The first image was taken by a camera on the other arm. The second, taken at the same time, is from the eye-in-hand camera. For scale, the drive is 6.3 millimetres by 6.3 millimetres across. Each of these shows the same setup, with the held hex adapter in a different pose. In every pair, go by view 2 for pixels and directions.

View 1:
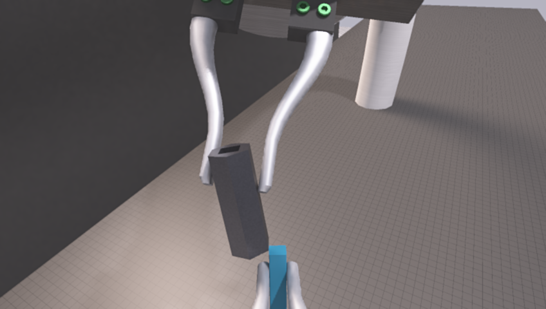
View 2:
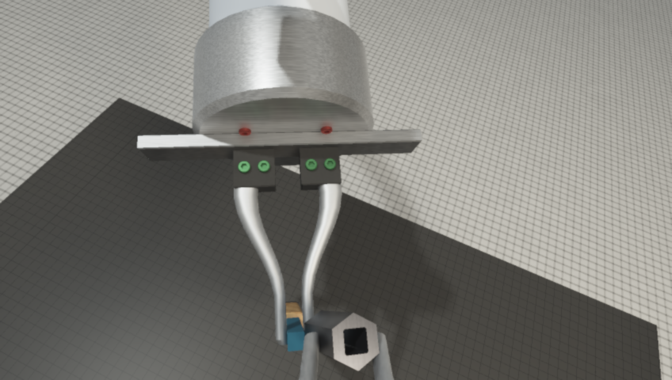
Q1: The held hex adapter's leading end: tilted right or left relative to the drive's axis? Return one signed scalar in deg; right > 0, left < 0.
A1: -9

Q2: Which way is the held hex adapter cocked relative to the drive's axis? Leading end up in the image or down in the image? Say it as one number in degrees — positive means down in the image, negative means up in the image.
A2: 4

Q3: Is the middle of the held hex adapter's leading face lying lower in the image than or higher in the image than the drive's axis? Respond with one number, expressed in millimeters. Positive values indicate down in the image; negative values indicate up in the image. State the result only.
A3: -3.4

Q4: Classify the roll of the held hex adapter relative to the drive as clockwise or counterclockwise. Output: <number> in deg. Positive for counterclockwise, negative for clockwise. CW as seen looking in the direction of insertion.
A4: 0
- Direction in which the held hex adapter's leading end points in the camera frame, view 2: [-0.27, 0.28, 0.92]
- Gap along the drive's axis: 2.8 mm

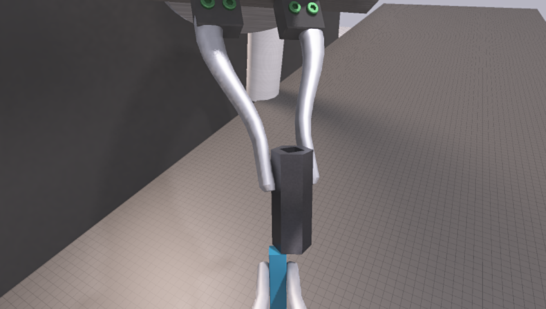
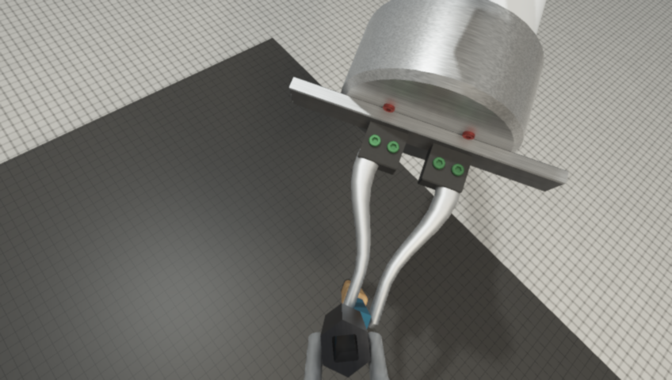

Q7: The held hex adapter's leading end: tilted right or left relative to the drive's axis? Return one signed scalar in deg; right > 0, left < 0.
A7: 0

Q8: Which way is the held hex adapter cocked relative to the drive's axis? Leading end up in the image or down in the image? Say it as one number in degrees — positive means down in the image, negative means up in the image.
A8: 0

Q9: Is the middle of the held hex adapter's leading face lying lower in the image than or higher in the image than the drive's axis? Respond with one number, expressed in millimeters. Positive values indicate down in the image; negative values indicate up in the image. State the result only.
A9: 0.9

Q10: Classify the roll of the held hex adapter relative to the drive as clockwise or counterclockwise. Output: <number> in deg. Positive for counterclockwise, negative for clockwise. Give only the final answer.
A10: 26
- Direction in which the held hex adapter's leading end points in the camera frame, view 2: [0.02, 0.18, 0.98]
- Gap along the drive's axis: 0.2 mm

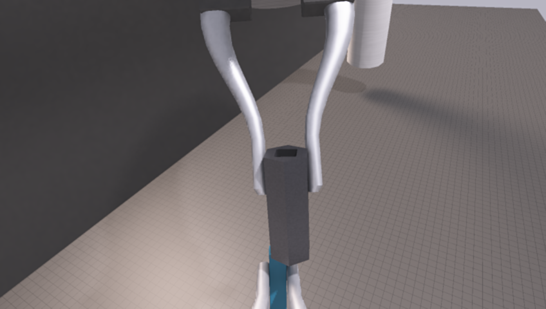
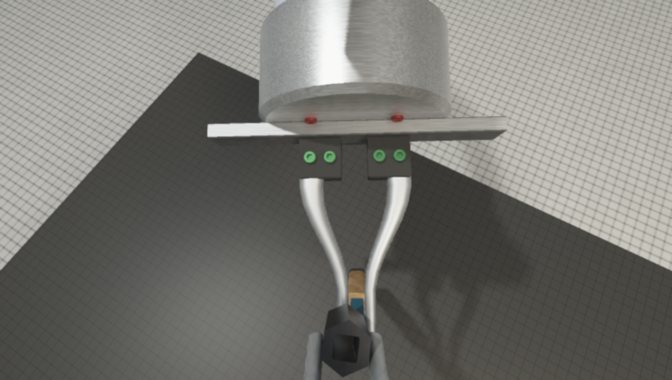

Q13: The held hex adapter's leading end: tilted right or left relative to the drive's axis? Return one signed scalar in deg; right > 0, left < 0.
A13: -2

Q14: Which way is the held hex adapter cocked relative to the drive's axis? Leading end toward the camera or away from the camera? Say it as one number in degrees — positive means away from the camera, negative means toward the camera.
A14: 6

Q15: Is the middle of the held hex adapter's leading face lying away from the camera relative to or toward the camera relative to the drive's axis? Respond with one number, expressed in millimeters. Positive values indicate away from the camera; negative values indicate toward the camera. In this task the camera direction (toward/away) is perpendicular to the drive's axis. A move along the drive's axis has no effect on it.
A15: -5.3

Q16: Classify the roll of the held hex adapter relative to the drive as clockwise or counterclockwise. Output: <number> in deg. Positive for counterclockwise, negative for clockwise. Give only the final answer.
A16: -8
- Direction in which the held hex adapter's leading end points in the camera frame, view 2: [0.02, 0.18, 0.98]
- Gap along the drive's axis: 2.5 mm
